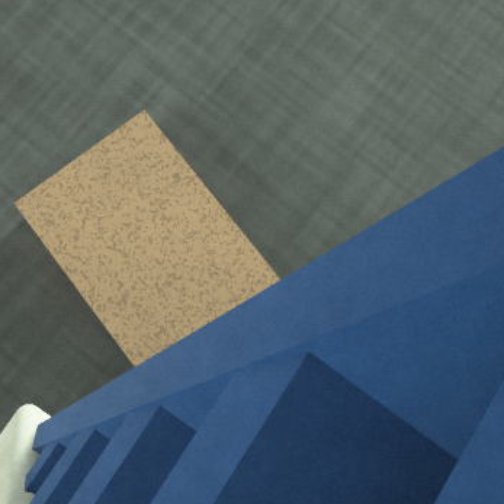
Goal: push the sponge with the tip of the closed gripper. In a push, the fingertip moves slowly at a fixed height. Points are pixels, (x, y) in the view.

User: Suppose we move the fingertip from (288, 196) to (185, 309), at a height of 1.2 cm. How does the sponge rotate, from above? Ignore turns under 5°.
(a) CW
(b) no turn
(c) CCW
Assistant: a
